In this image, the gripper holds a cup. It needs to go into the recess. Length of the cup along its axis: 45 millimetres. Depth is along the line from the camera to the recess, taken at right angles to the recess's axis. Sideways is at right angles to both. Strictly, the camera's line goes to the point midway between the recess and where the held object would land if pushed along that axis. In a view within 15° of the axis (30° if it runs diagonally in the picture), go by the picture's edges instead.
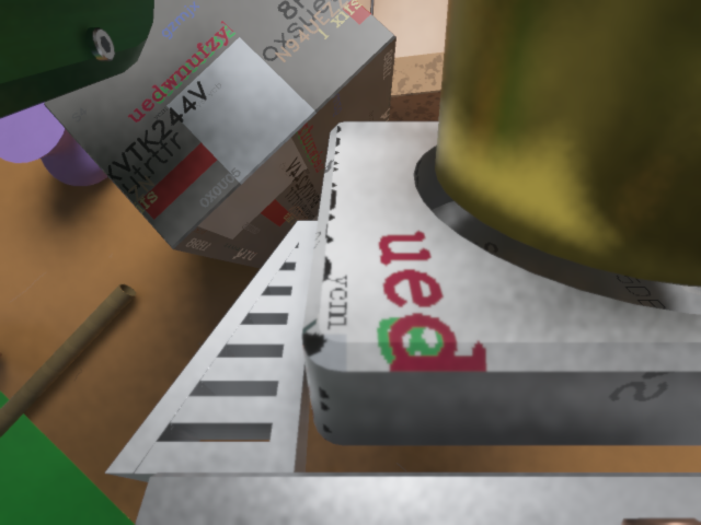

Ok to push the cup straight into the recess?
Yes. It's lined up and straight, so slide it straight in.

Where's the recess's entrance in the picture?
(586, 186)

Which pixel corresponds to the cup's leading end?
(593, 180)

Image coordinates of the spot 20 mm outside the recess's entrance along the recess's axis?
(650, 57)

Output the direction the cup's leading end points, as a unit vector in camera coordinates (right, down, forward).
[0.00, 0.77, 0.63]

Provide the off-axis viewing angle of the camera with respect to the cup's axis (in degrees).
69

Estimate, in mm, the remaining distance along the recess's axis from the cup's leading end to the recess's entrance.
1.9 mm

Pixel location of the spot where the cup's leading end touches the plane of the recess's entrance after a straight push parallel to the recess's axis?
(588, 190)
